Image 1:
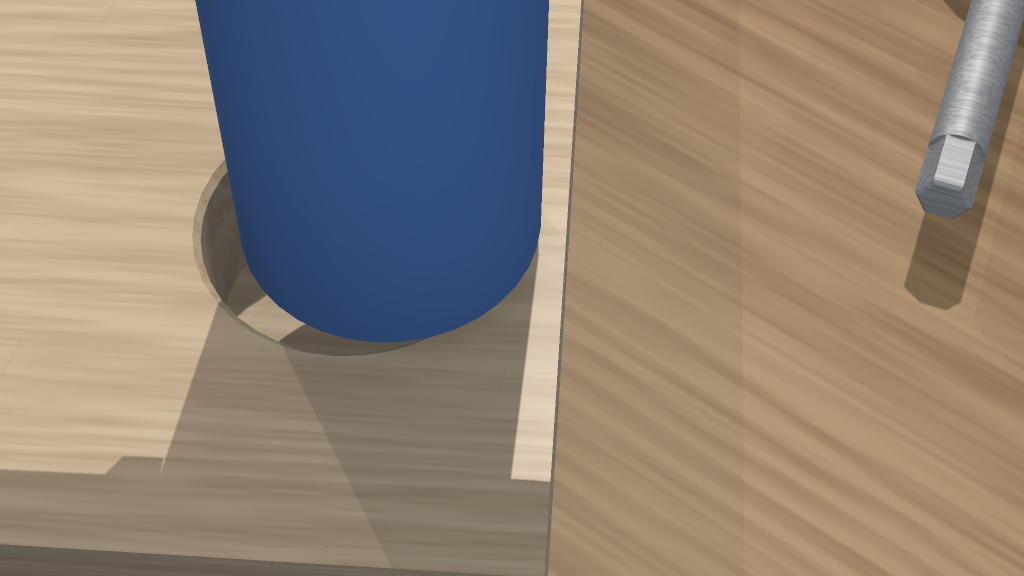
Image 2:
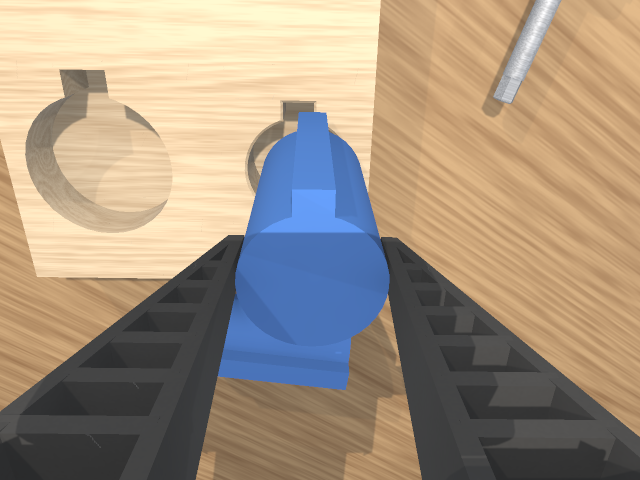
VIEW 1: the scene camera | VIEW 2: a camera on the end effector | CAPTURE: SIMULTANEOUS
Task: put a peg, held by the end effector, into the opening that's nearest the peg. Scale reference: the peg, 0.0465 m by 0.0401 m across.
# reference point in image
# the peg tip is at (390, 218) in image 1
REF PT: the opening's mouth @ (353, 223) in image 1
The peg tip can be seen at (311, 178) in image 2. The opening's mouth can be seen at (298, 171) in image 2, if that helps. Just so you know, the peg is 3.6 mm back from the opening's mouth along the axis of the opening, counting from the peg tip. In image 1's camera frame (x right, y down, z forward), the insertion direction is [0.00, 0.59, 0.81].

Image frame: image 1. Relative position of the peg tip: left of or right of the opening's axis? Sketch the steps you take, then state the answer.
Tip at (390, 218), opening at (353, 223)
Gap along the axis ≈ 3.6 mm
Pushed straight in, it lands at (392, 234)
Its miss has a component of 37.4 px right
Scale that way ≈ 7.41 px/mm
Offset = 37.4 / 7.41 = 5.0 mm
=> Right

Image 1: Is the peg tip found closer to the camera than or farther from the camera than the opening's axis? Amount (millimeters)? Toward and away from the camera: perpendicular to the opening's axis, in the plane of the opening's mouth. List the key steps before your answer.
Image 1: tip at (390, 218), opening at (353, 223)
Image 2: tip at (311, 178), opening at (298, 171)
Let g be the gap along the axis, d the offset away from image 1's camera, and s the offset to the right in image 1
s ≈ 5.0 mm
In image 1 it looks 0.1 mm out along the axis: 0.62 g + 0.78 d - 0.01 s = 0.1
In image 2 it looks 2.2 mm out along the axis: 0.32 g - 0.91 d - 0.27 s = 2.2
Solving: g = 3.6 mm, d = -2.6 mm
=> Closer, 2.6 mm

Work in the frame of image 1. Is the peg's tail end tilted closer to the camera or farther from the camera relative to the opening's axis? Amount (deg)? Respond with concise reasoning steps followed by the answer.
Tip at (390, 218)
30 mm back along its center line: (379, 63)
If it were straight, that would be at (377, 62)
The difference has a component of 1.7 px closer to the camera
At about 6.11 px/mm, that's 1.7 / 6.11 = 0.3 mm
Its tail end leans asin(0.3 / 30) = 1° that way, so its tip points farther from the camera
=> Closer, 1°
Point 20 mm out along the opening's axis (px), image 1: (342, 125)
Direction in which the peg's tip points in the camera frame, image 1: [-0.01, 0.58, 0.81]
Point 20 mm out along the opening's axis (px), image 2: (296, 188)
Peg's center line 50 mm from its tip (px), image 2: (312, 233)
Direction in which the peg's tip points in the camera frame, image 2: [-0.02, -0.45, 0.89]
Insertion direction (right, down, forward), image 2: [-0.01, -0.45, 0.90]
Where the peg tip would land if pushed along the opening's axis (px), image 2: (311, 175)
